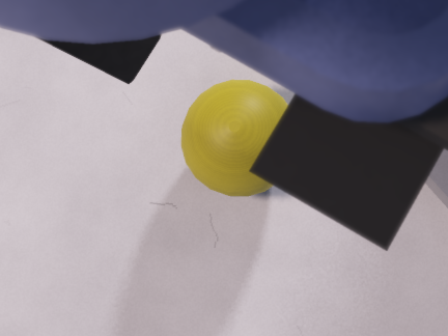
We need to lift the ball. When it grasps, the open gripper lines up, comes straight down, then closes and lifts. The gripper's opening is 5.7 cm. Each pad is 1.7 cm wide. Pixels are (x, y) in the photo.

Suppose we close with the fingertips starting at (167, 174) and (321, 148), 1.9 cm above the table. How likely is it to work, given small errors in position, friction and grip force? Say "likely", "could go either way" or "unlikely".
likely
